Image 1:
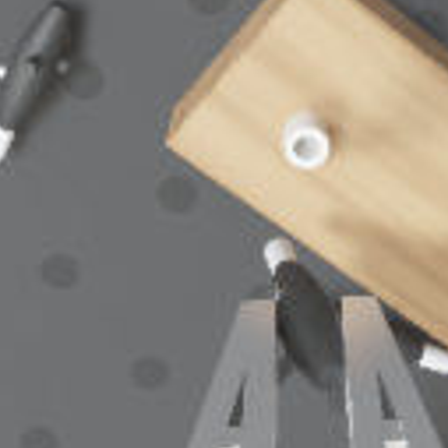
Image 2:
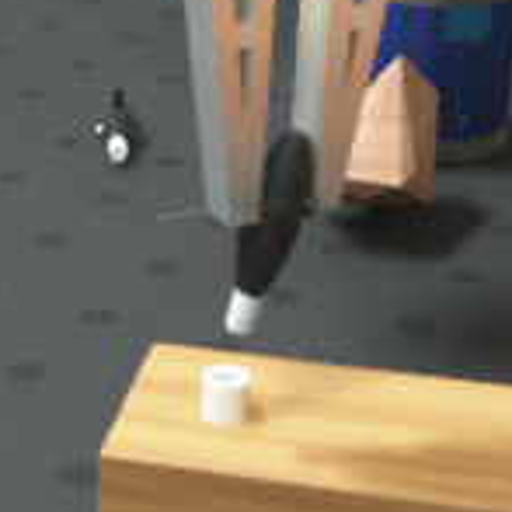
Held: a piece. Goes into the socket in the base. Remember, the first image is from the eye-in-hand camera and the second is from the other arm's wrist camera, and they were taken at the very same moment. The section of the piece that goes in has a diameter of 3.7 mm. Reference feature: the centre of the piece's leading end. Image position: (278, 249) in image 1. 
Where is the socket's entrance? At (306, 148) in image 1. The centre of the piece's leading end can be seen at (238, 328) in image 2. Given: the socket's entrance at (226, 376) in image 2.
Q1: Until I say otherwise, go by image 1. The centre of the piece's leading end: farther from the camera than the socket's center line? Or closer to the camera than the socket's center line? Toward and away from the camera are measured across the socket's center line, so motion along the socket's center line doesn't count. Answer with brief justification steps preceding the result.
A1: Image 1: tip at (278, 249), socket at (306, 148)
Image 2: tip at (238, 328), socket at (226, 376)
Let g be the gap along the axis, d the offset away from image 1's camera, and s the offset to the right in image 1
s ≈ -4.2 mm
In image 1 it looks 13.8 mm out along the axis: 0.41 g + 0.91 d + 0.03 s = 13.8
In image 2 it looks 6.6 mm out along the axis: 0.89 g - 0.4 d + 0.24 s = 6.6
Solving: g = 12.8 mm, d = 9.5 mm
Answer: Farther
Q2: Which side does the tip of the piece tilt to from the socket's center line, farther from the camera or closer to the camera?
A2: Closer
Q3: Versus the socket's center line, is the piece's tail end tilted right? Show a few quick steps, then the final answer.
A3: Tip at (278, 249)
20 mm back along its center line: (311, 335)
If it were straight, that would be at (276, 330)
The difference has a component of 34.8 px right
At about 8.17 px/mm, that's 34.8 / 8.17 = 4.3 mm
Its tail end leans asin(4.3 / 20) = 12° that way, so its tip points left
Answer: Yes
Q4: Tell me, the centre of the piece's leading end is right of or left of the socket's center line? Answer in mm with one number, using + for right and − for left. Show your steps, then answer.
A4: Tip at (278, 249), socket at (306, 148)
Gap along the axis ≈ 12.8 mm
Pushed straight in, it lands at (278, 206)
Its miss has a component of 28.7 px left
Scale that way ≈ 6.77 px/mm
Offset = 28.7 / 6.77 = 4.2 mm
Answer: -4.2
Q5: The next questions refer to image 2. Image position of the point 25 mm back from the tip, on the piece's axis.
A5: (289, 158)
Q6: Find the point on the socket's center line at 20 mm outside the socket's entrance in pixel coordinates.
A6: (233, 250)
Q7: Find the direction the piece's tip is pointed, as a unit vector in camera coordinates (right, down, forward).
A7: [-0.18, 0.88, 0.43]
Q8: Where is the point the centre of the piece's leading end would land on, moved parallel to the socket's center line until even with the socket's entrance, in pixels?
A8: (233, 411)
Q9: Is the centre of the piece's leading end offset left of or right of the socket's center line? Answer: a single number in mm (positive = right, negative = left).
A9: +1.3
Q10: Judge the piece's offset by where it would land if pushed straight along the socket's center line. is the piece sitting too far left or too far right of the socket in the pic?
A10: too far right
